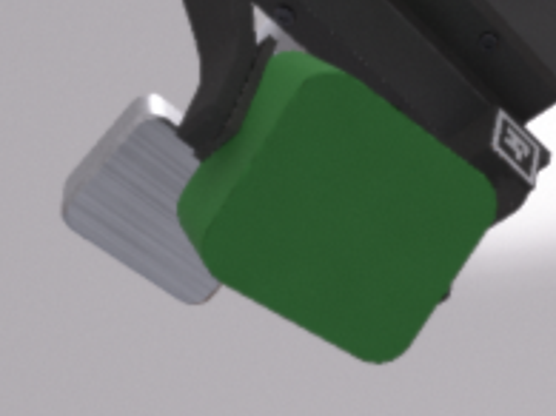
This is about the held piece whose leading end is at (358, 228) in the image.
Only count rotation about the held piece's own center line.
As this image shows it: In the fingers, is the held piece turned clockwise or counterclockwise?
Counterclockwise
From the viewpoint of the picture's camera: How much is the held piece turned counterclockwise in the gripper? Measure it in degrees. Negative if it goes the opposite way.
+6
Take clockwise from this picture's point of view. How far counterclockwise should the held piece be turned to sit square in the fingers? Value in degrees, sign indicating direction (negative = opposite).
-6
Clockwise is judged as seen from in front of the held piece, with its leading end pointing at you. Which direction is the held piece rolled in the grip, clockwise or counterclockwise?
Counterclockwise
